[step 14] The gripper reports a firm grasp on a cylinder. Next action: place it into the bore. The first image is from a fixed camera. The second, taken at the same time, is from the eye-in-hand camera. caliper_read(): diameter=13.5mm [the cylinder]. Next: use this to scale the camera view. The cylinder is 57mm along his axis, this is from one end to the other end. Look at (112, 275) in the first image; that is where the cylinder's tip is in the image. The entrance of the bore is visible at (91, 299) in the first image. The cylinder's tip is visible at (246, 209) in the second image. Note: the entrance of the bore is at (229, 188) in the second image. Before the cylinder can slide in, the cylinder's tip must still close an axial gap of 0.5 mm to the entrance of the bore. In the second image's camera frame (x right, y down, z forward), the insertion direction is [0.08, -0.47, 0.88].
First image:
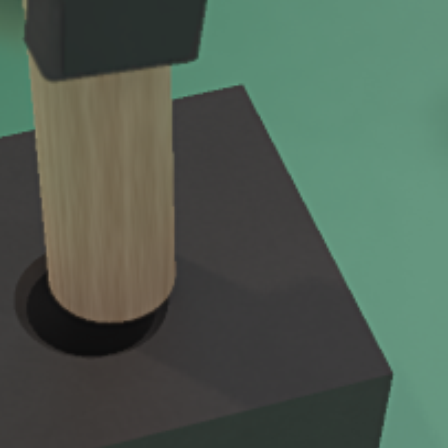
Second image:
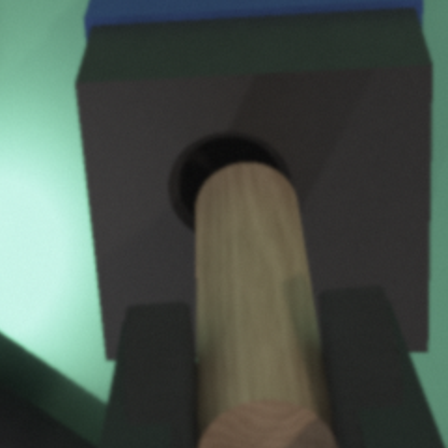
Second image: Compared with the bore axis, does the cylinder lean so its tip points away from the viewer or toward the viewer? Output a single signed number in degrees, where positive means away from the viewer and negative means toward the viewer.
2
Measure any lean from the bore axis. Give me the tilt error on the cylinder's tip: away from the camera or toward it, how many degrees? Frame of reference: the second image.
Away from the camera, 2°
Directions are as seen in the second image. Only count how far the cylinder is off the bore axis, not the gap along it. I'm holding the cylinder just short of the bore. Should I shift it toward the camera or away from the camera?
I should shift it toward the camera.
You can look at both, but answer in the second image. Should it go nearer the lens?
Yes
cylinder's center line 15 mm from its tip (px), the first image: (106, 173)
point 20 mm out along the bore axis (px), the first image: (91, 165)
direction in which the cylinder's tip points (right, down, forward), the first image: [0.03, 0.60, 0.80]
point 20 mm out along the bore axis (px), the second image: (227, 262)
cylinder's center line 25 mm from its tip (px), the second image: (254, 299)
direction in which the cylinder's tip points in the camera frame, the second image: [0.05, -0.43, 0.90]
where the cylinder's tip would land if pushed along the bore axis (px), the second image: (246, 207)
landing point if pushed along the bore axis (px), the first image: (111, 278)
